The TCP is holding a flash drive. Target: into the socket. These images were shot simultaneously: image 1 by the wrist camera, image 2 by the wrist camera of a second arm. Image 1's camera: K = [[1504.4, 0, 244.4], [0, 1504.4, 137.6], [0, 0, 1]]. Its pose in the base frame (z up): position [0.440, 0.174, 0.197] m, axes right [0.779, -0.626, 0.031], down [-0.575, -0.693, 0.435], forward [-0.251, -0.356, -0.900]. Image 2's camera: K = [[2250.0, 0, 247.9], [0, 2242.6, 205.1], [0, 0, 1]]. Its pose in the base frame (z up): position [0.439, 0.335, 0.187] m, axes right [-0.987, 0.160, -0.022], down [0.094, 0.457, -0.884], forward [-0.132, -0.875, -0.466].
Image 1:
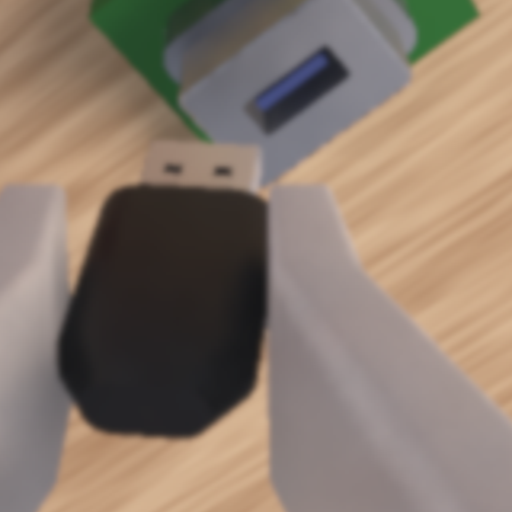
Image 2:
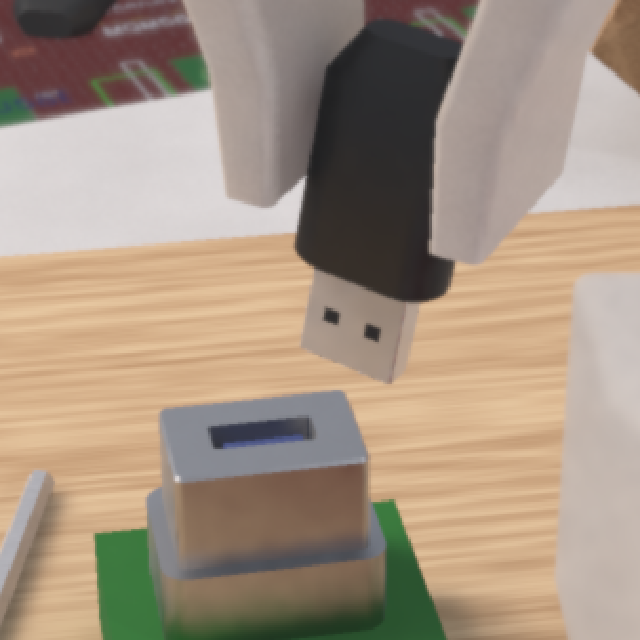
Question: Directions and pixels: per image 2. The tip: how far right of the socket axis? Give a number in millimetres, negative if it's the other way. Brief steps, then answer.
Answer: Tip at (352, 359), socket at (262, 432)
Gap along the axis ≈ 11.8 mm
Pushed straight in, it lands at (352, 444)
Its miss has a component of 89.9 px right
Scale that way ≈ 8.41 px/mm
Offset = 89.9 / 8.41 = 10.7 mm
Answer: 10.7
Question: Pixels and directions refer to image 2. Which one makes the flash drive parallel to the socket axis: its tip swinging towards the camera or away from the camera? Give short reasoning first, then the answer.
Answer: If it were straight, the flash drive would be seen about 58° from end-on
It's seen about 60° from end-on
Its tail end leans 60 - 58 = 2° away from the camera, so its tip points towards the camera
Answer: away
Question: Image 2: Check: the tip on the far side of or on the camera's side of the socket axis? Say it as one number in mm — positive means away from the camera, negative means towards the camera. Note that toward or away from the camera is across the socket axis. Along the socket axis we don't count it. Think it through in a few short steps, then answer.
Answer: Image 2: tip at (352, 359), socket at (262, 432)
Image 1: tip at (205, 159), socket at (296, 91)
Let g be the gap along the axis, d the offset away from image 2's camera, and s the offset to the right in image 2
s ≈ 10.7 mm
In image 2 it looks 8.2 mm out along the axis: 0.83 g + 0.55 d - 0.01 s = 8.2
In image 1 it looks 5.9 mm out along the axis: 0.41 g + 0.86 d + 0.31 s = 5.9
Solving: g = 11.7 mm, d = -2.6 mm
Answer: -2.6
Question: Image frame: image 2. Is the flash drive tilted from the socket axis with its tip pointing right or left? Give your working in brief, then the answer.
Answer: Tip at (352, 359)
30 mm back along its center line: (398, 127)
If it were straight, that would be at (352, 127)
The difference has a component of 47.0 px right
At about 9.11 px/mm, that's 47.0 / 9.11 = 5.2 mm
Its tail end leans asin(5.2 / 30) = 10° that way, so its tip points left
Answer: left
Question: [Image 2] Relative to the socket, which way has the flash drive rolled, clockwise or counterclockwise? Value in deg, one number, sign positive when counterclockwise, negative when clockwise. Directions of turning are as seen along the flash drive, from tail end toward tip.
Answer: -39
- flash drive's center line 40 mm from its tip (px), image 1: (146, 405)
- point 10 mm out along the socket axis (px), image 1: (302, 128)
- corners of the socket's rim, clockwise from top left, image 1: (240, 107), (326, 43), (353, 74), (267, 137)
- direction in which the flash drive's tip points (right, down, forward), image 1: [0.11, -0.52, 0.84]
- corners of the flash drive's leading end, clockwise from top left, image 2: (298, 348), (316, 334), (406, 371), (389, 386)
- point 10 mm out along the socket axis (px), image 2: (260, 361)
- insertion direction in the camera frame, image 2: [0.02, 0.88, 0.47]
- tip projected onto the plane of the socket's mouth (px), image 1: (204, 114)
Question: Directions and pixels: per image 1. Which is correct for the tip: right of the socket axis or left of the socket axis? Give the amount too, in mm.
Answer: left, 10.8 mm
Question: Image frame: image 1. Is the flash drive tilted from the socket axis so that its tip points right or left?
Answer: right
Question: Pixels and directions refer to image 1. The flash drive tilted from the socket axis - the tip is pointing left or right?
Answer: right
